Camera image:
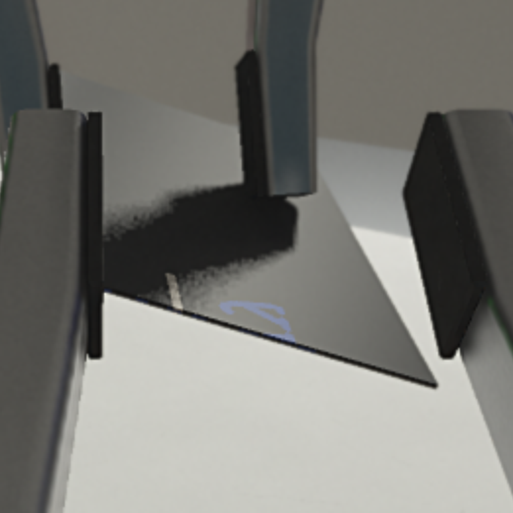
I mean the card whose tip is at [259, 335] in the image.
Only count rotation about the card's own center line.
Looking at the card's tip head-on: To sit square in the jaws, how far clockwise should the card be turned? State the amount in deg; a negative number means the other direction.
-23

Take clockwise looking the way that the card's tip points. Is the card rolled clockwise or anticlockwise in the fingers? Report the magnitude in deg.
anticlockwise, 23°
